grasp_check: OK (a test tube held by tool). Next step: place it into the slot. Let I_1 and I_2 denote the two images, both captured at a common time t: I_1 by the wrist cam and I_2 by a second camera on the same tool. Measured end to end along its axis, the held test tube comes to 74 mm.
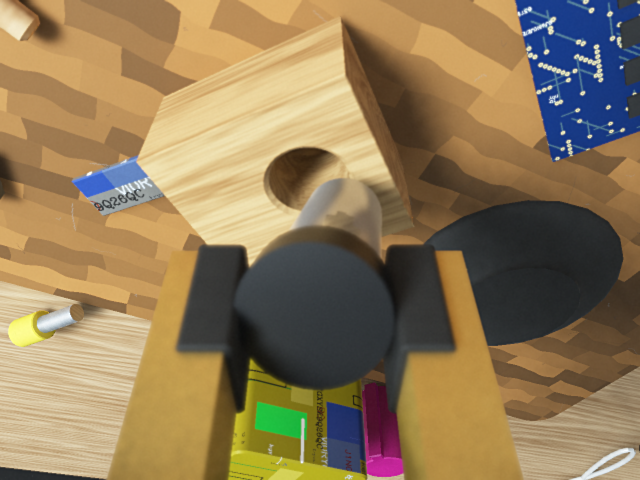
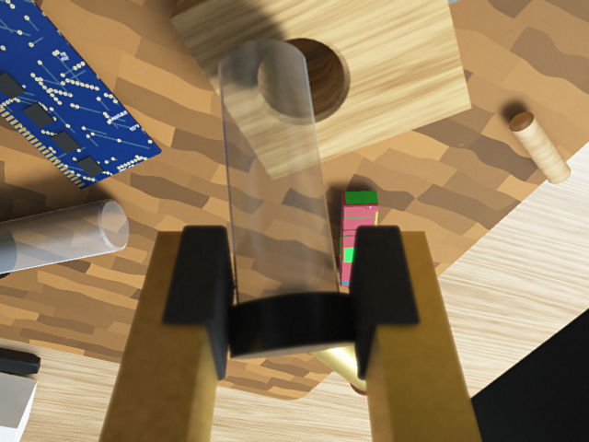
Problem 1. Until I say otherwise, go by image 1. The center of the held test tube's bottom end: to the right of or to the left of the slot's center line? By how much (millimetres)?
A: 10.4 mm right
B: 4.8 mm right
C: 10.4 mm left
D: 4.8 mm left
A
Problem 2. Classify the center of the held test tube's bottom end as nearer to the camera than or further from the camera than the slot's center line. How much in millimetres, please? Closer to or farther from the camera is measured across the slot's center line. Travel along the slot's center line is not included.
Further, 8.0 mm
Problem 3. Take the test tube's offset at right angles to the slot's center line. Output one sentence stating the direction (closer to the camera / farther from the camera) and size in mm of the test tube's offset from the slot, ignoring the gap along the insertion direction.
The test tube is 8.0 mm farther from the camera.
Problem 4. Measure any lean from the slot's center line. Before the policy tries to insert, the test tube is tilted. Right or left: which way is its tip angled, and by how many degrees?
Right, 6 degrees
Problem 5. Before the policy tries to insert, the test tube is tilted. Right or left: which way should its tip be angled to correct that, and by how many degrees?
Left, 6 degrees
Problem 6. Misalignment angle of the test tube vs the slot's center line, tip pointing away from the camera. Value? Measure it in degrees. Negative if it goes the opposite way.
28
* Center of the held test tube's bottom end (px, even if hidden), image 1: [343, 214]
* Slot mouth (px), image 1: [309, 184]
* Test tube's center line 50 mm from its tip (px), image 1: [326, 270]
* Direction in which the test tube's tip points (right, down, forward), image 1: [0.12, -0.29, 0.95]
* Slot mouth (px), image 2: [301, 83]
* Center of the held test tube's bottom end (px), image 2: [261, 65]
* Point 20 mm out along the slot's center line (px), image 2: [301, 121]
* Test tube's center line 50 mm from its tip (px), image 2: [282, 245]
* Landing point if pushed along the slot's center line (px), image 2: [262, 57]
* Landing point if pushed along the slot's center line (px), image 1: [343, 203]
